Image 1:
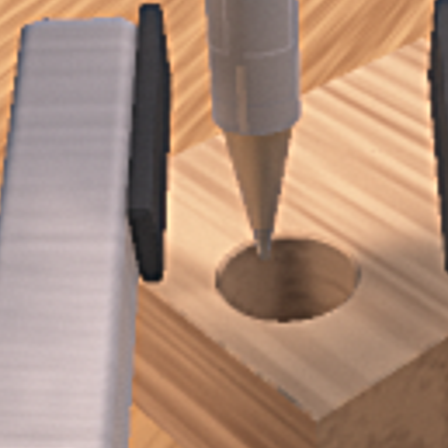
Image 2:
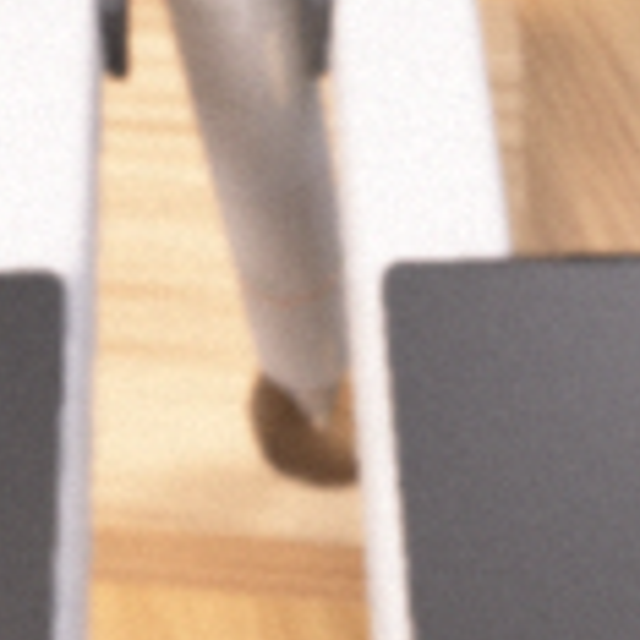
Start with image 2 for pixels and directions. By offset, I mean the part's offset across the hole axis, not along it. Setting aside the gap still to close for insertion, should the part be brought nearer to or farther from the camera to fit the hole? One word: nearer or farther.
farther

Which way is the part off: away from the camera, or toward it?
toward

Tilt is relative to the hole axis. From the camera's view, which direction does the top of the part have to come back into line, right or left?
Right

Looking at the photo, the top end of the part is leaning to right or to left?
left

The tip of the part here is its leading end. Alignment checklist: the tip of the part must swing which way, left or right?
left

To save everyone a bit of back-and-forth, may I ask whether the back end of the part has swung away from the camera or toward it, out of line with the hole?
Away

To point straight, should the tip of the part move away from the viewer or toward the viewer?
away

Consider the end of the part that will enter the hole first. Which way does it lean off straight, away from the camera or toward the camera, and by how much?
Toward the camera, 4.3°
